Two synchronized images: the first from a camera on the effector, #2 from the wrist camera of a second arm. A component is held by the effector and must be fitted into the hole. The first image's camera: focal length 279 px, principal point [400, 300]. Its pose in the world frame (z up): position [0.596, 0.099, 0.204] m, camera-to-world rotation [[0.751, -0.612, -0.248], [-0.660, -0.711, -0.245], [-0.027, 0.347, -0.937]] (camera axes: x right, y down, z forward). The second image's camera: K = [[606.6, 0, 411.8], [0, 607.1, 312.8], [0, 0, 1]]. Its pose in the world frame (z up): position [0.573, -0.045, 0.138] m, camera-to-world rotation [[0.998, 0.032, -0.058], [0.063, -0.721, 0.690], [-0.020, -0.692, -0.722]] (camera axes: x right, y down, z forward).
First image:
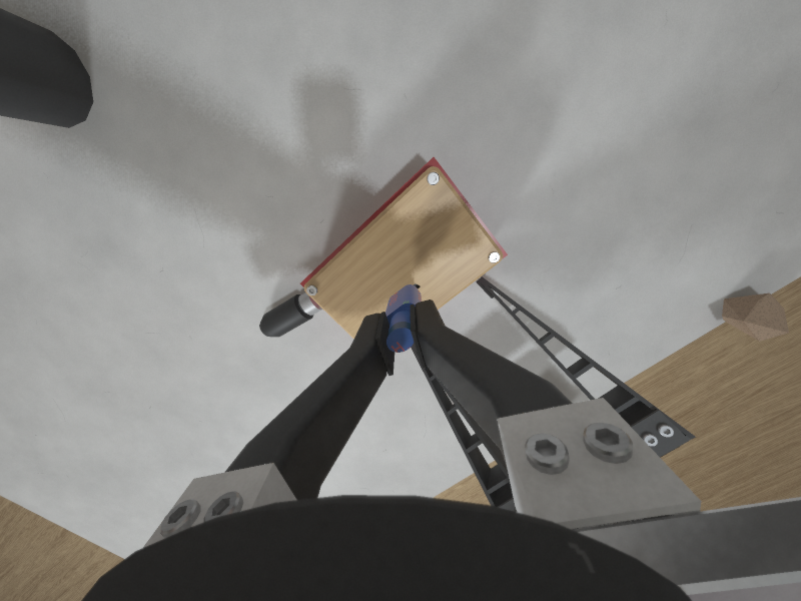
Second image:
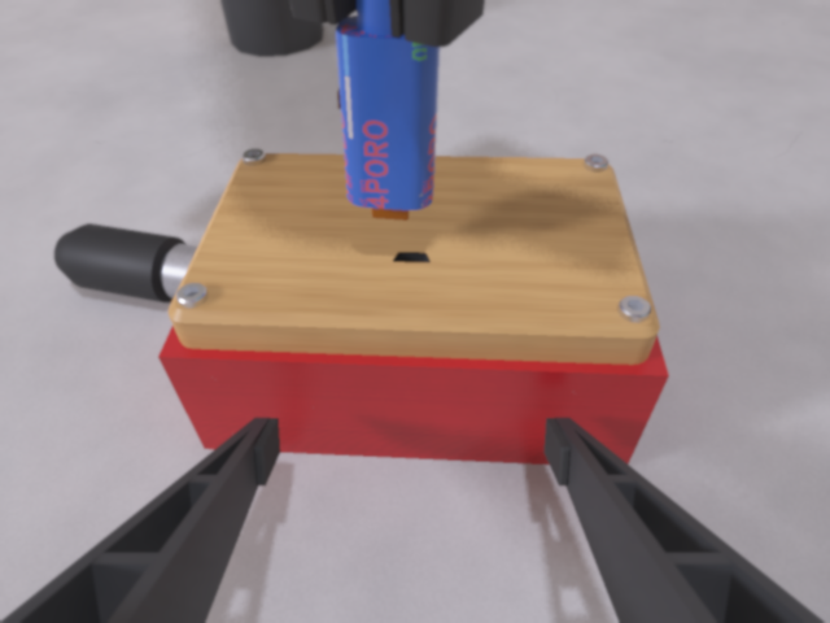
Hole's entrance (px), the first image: [413, 289]
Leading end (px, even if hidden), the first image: [405, 296]
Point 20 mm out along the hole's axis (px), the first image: [413, 300]
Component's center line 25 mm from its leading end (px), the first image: [403, 311]
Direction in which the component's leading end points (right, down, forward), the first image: [0.05, -0.29, 0.96]
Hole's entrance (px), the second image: [411, 257]
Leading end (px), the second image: [391, 215]
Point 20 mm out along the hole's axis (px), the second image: [409, 181]
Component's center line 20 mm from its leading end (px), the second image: [390, 128]
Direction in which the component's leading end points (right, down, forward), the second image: [-0.01, 0.73, 0.68]
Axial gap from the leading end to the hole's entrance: 10.0 mm
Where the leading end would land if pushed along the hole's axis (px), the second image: [393, 250]
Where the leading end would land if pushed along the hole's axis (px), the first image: [405, 291]
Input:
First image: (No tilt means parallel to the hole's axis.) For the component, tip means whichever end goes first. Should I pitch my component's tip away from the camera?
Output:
No.
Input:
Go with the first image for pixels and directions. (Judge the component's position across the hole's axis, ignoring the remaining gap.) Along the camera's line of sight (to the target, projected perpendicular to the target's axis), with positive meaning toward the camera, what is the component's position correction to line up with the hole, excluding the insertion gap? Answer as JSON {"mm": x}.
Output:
{"mm": 1.3}
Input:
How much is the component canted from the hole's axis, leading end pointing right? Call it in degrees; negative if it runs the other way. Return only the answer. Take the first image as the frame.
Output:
1
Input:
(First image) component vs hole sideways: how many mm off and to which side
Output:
4.7 mm, left
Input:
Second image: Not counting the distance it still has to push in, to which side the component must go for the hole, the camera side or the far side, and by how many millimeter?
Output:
To the camera side, 2.5 mm.
